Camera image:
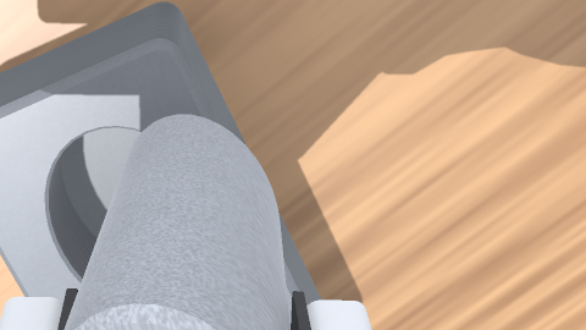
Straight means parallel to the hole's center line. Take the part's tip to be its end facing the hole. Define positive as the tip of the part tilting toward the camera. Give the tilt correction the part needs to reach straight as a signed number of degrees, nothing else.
6

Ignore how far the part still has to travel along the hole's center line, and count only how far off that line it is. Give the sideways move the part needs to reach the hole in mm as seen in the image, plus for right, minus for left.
-10.3 mm

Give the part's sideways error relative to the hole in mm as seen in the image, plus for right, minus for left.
+10.3 mm

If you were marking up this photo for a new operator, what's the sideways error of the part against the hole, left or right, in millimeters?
Right, 10.3 mm

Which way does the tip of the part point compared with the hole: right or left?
Right

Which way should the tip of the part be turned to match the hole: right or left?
Left

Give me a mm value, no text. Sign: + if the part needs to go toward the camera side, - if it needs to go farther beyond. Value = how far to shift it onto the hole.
-8.3

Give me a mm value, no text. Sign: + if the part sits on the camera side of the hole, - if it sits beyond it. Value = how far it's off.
8.3

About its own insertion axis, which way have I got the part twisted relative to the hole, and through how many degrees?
Clockwise, through 5 degrees.

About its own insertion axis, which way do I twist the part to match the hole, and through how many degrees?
Counterclockwise, through 5 degrees.
